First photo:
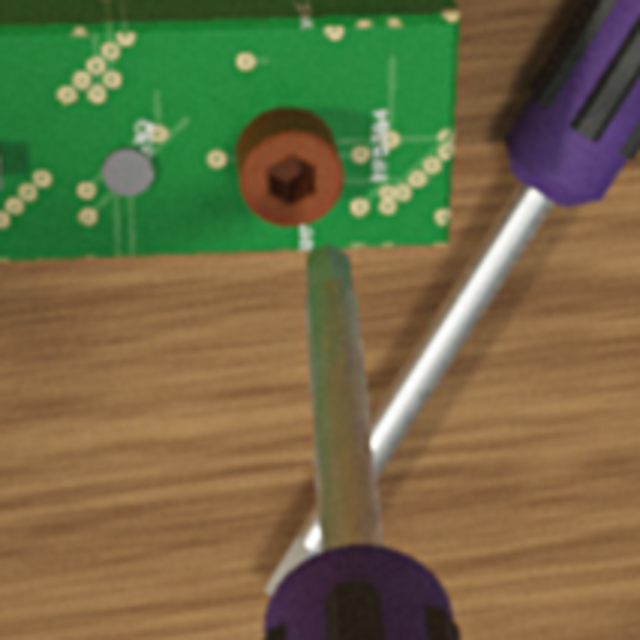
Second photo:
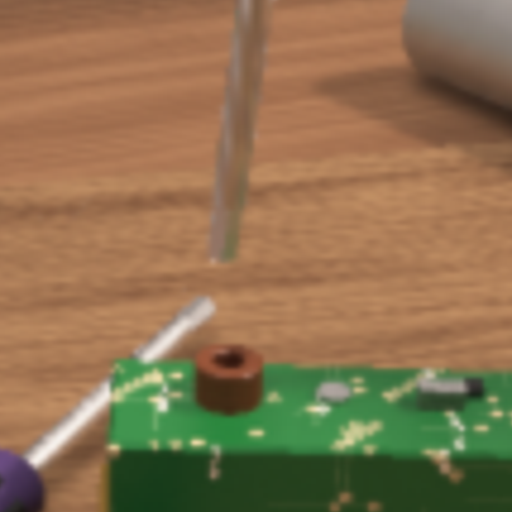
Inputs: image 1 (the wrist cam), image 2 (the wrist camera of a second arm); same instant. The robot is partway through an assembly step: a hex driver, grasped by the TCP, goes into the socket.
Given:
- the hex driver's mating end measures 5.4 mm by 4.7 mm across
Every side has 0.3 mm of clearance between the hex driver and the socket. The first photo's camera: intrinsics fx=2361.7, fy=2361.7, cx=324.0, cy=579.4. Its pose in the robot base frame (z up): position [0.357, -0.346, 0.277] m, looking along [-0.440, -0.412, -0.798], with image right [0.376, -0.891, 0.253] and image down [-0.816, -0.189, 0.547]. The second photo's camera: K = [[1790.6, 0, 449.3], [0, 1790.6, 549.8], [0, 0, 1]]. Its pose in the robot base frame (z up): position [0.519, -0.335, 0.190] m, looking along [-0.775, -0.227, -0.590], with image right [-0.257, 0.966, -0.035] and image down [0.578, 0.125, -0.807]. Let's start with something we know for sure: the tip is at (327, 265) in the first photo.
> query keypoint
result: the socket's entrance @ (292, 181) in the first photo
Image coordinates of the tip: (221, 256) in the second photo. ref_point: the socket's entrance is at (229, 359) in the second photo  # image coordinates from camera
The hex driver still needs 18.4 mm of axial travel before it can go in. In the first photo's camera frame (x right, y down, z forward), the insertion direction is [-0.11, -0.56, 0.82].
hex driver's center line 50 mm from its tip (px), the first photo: (347, 491)
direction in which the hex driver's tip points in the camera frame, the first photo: [-0.03, -0.51, 0.86]
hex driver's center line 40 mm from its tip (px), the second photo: (252, 22)
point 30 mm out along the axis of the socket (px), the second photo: (235, 194)
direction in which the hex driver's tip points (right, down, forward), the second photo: [-0.19, 0.77, 0.60]
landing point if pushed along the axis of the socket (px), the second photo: (217, 354)
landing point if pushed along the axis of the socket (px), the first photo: (308, 192)
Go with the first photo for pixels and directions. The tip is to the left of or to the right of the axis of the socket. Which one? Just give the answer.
right
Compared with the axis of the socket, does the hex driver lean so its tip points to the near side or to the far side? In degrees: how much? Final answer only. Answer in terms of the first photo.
far side, 4.3°
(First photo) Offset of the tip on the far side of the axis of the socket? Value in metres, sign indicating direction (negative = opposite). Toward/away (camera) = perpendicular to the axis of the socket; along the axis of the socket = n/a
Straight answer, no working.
+0.002
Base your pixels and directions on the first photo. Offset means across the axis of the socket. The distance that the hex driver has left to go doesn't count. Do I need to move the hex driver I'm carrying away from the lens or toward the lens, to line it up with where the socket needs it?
I need to move it toward the lens.
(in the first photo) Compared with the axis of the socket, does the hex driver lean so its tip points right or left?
right
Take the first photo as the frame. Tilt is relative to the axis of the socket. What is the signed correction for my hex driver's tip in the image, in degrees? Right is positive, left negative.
-3.8°
